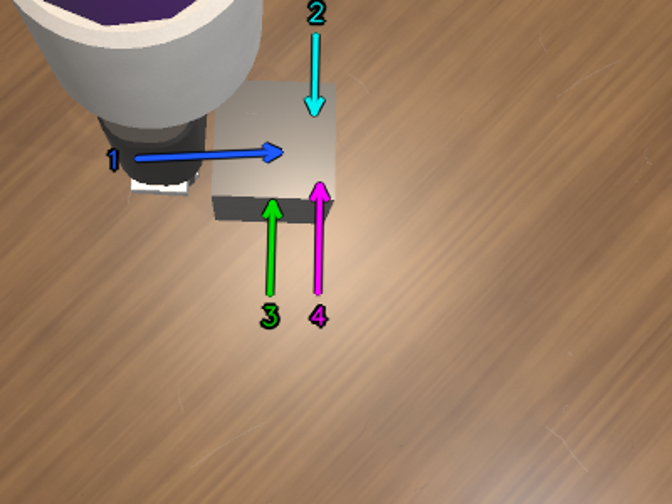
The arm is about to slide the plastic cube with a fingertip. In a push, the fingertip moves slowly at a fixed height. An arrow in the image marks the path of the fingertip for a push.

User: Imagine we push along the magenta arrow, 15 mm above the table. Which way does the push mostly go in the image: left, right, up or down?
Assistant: up

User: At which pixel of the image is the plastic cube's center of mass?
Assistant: (272, 155)

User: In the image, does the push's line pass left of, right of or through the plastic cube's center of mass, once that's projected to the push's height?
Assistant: Right of it

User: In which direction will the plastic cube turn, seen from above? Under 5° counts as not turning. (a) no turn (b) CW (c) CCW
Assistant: c
